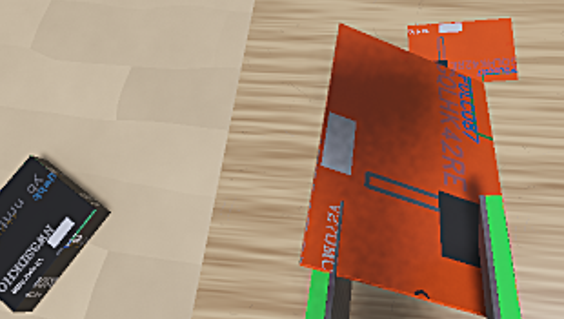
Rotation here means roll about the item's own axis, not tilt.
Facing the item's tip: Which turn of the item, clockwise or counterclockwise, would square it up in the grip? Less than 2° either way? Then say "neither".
clockwise
